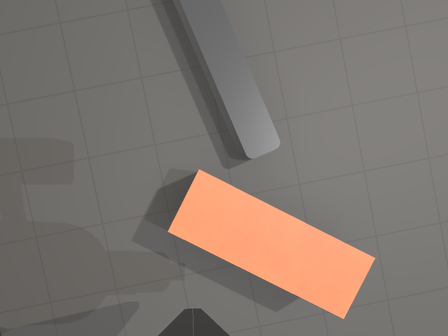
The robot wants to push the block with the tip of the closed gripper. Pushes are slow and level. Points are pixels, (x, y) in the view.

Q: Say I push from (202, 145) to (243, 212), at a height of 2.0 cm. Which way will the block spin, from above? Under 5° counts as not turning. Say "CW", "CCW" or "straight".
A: CCW
